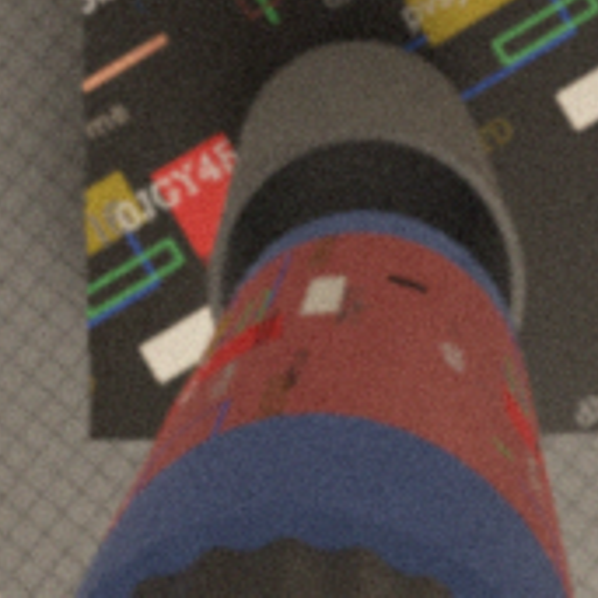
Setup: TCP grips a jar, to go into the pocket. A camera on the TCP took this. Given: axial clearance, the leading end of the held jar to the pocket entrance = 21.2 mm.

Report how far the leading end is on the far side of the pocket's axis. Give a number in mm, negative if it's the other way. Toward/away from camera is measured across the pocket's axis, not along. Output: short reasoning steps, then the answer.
Leading end at [369, 367], pocket at [366, 286]
Gap along the axis ≈ 21.2 mm
Pushed straight in, it lands at [366, 310]
Its miss has a component of 24.5 px further from the camera
Scale that way ≈ 5.14 px/mm
Offset = 24.5 / 5.14 = 4.8 mm
Final answer: 4.8
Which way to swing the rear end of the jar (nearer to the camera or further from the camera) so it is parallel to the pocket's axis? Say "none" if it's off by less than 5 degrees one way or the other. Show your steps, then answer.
If it were straight, the jar would be seen about 27° from end-on
It's seen about 20° from end-on
Its rear end leans 27 - 20 = 7° nearer to the camera, so its leading end points further from the camera
Final answer: Further
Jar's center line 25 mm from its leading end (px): [360, 428]
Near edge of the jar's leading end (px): [362, 220]
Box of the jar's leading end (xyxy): [231, 221, 509, 518]
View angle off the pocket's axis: 24 degrees
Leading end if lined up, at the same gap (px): [369, 340]
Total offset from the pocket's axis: 4.8 mm
